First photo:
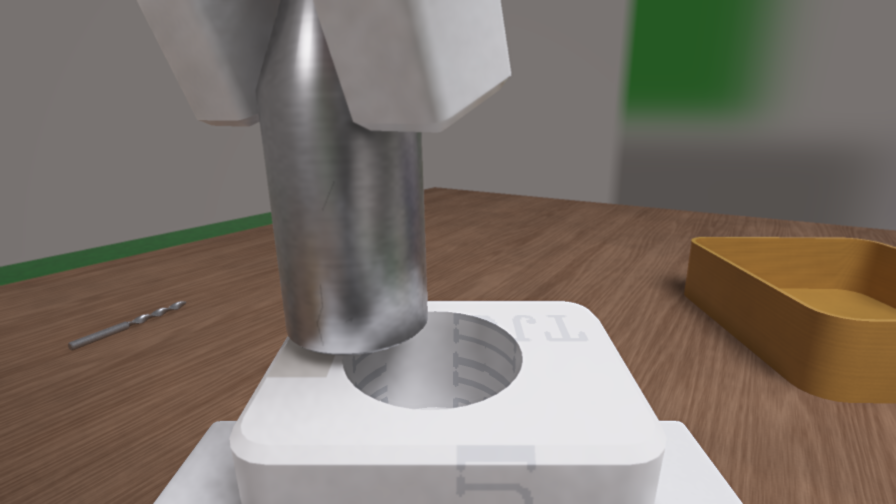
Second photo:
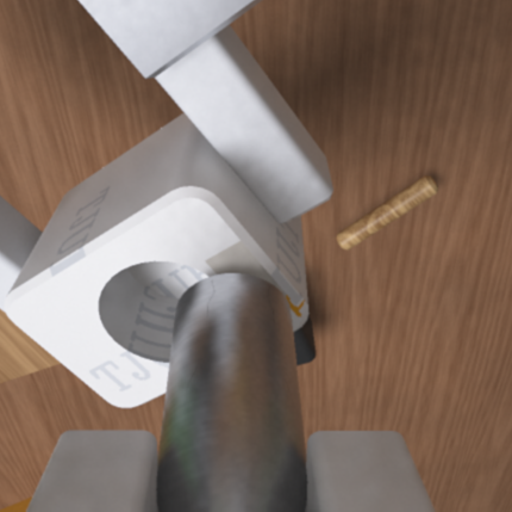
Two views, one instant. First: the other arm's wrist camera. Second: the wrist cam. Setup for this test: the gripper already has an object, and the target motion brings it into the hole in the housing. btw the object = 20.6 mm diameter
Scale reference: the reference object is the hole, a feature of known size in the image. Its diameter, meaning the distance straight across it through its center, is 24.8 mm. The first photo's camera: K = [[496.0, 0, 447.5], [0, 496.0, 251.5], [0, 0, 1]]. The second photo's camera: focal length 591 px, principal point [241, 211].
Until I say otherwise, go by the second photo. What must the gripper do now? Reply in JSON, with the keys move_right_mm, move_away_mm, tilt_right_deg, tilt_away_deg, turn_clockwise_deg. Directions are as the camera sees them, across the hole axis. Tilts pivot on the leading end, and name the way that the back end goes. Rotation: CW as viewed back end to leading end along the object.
{"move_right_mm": -12.1, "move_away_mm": 3.6, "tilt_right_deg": -3, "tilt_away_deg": -2, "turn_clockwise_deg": 0}
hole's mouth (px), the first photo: [433, 352]
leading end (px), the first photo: [359, 322]
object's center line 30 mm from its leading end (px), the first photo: [342, 113]
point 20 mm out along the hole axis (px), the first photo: [431, 213]
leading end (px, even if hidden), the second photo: [233, 315]
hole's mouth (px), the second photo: [165, 315]
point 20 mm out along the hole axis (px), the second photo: [146, 404]
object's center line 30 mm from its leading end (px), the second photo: [232, 472]
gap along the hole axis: 1.5 mm
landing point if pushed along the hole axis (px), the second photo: [233, 309]
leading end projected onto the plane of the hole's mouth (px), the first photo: [359, 331]
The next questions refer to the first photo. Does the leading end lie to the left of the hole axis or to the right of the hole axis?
left
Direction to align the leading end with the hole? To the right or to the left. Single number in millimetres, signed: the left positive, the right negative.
-10.4
